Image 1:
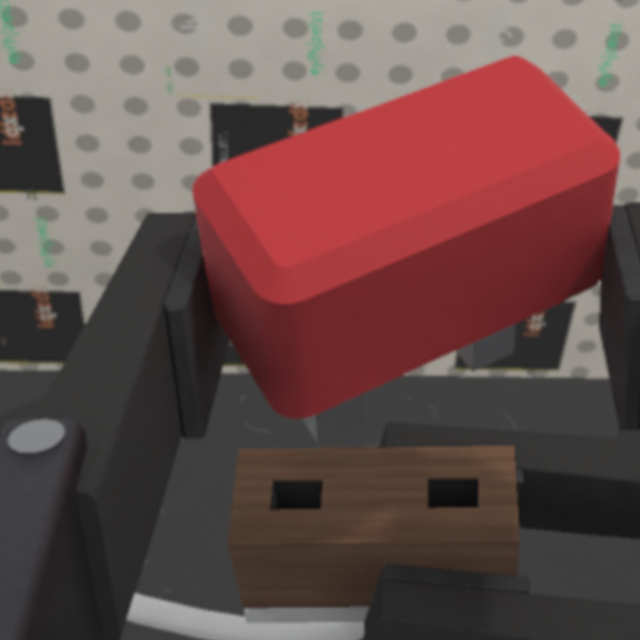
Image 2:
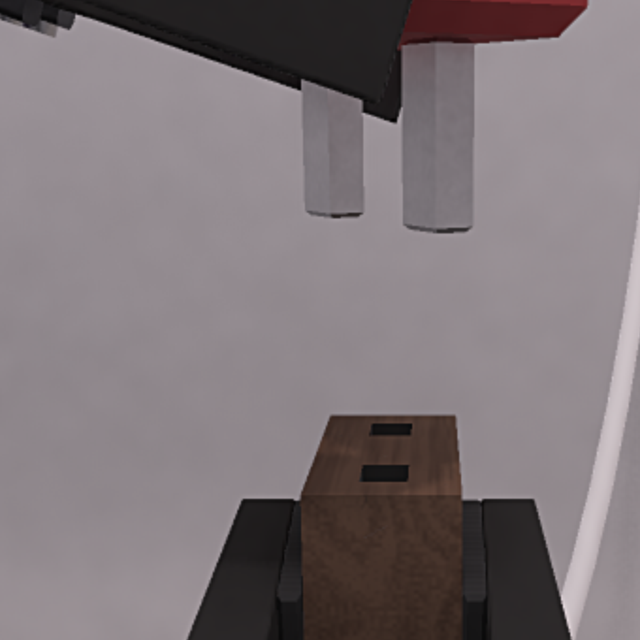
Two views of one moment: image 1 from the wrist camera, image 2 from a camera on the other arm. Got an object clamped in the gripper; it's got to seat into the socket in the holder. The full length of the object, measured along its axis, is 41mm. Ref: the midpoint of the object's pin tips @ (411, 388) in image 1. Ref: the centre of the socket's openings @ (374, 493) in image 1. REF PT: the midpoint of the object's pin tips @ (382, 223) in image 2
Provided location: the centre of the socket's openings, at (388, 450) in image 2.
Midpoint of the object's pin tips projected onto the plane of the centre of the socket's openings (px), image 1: (415, 494)
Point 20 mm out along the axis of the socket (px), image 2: (386, 265)
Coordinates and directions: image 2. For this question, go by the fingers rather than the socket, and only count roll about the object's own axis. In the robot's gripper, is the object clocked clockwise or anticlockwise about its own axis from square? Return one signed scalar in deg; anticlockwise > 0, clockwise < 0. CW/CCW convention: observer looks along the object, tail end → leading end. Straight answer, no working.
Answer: 30
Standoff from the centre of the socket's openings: 25 mm
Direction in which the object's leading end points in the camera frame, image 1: [-0.01, 0.70, 0.71]
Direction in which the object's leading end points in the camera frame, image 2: [0.00, 0.96, 0.29]
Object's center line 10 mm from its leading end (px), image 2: (381, 119)
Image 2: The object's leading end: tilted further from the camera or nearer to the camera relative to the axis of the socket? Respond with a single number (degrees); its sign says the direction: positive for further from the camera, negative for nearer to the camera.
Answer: 1
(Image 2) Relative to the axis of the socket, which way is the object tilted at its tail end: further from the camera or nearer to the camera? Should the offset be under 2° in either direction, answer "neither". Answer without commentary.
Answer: neither
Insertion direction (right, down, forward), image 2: [0.00, 0.96, 0.27]
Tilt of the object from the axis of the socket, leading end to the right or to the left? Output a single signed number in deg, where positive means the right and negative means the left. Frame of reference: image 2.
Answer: 0
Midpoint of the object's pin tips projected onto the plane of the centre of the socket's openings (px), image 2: (384, 461)
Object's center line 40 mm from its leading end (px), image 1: (409, 157)
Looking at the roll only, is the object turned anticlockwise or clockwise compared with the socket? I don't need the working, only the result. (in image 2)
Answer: Anticlockwise
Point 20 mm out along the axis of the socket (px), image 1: (368, 409)
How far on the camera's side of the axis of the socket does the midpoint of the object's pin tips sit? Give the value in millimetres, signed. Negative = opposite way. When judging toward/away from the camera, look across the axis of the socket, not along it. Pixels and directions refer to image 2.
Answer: 6
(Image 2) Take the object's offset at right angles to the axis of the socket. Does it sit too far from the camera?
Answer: No.
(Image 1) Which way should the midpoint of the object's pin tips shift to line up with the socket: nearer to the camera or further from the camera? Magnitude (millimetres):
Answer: Further, 1 mm
